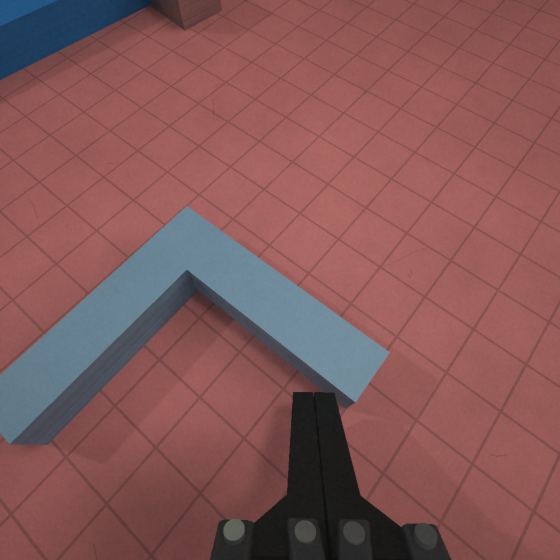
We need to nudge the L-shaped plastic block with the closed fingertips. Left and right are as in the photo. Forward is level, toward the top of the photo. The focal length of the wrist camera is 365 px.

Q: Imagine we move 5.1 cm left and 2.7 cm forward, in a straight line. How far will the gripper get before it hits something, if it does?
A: All the way

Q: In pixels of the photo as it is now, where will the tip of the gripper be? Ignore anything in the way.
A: (174, 339)
